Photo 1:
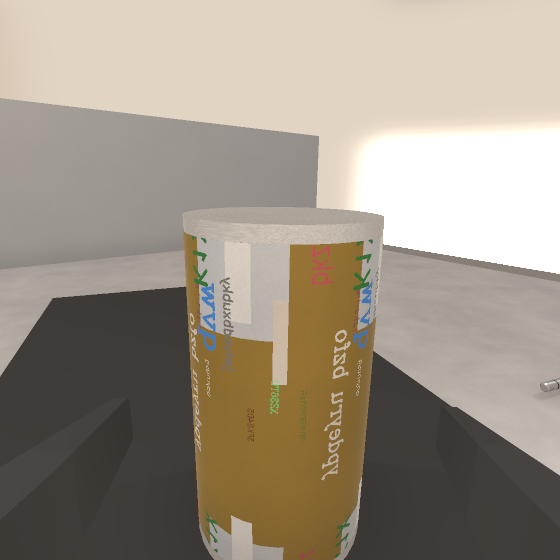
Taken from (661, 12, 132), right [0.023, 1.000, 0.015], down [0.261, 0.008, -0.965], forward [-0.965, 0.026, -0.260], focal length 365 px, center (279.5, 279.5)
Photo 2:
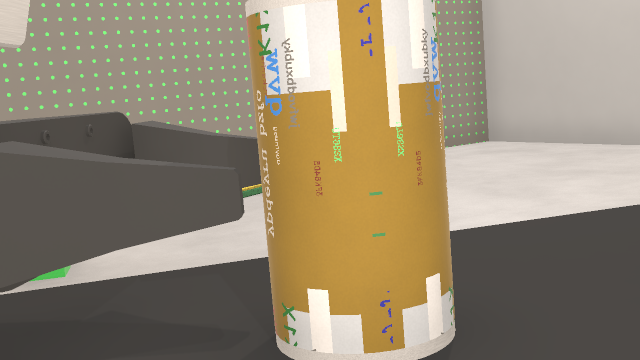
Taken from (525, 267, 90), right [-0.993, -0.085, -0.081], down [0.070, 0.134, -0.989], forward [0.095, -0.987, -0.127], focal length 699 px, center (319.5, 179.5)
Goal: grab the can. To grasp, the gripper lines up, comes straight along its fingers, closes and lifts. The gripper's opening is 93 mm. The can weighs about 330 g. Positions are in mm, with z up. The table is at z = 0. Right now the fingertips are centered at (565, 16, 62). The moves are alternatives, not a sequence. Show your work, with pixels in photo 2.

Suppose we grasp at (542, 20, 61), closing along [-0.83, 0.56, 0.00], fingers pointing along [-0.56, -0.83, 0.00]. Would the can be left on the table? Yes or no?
Open fingertips: (244, 170) and (453, 172)
Their height above the table: 61 mm
Way in: clear.
The fingers overlap it by 27 mm from their tips.
Width at the pads: 63 mm
Once gripped, the pads press on it about 10° from head-on.
Weight: about 330 g
Center of mass: (352, 170)
The pads can hold that.
Answer: No

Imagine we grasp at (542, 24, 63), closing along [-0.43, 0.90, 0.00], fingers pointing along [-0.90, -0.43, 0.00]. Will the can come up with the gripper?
Open fingertips: (292, 159) and (394, 179)
Their height above the table: 63 mm
Way in: clear.
The fingers overlap it by 24 mm from their tips.
Width at the pads: 63 mm
Once gripped, the pads press on it about 20° from head-on.
Weight: about 330 g
Center of mass: (352, 170)
The pads can hold that.
Answer: Yes
